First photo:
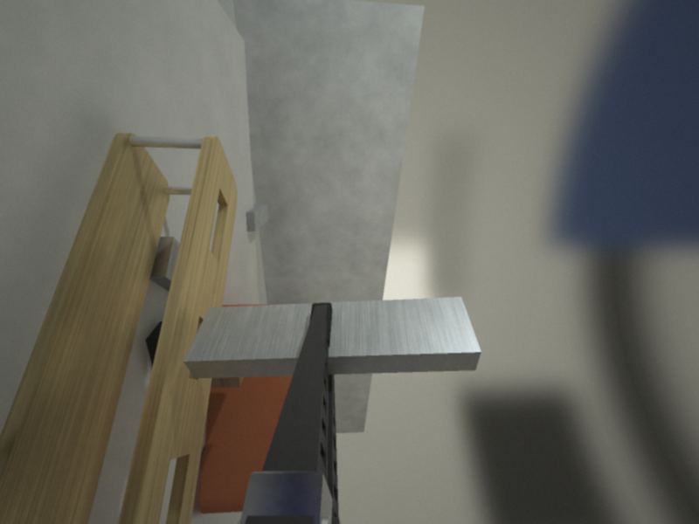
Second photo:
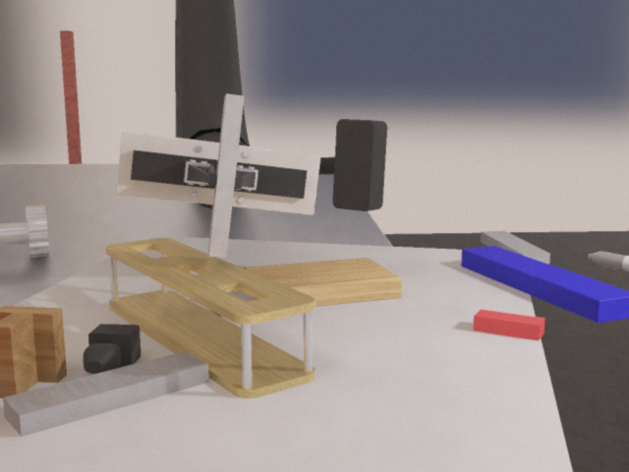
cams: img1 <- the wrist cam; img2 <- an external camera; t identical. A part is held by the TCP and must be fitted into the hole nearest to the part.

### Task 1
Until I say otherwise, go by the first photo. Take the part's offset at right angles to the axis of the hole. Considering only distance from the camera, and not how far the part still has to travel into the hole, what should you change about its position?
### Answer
Move it farther from the camera
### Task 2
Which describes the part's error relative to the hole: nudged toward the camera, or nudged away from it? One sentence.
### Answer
It's nudged toward the camera.
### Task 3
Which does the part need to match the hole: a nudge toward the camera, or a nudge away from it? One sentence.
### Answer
It needs a nudge away from the camera.
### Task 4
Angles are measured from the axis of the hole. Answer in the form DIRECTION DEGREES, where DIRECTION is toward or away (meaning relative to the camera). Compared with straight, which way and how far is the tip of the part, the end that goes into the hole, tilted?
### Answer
away 9
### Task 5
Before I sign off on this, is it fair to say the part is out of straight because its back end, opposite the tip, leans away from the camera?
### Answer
No
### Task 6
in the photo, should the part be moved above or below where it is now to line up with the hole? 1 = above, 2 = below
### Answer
2
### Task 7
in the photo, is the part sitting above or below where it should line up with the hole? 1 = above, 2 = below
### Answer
1
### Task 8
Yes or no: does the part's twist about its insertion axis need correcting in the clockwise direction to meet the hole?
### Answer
No
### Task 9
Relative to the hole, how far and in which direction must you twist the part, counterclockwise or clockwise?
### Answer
Twist it 26° counterclockwise.
